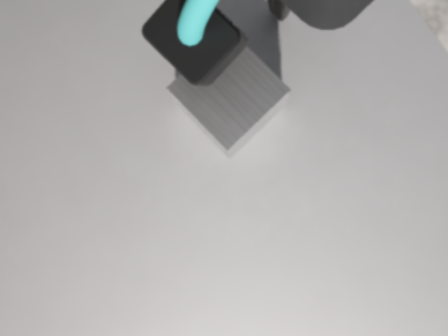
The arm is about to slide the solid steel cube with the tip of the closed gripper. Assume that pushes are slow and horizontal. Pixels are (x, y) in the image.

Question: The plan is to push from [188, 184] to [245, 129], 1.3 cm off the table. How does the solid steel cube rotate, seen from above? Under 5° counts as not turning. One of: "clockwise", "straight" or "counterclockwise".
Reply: counterclockwise
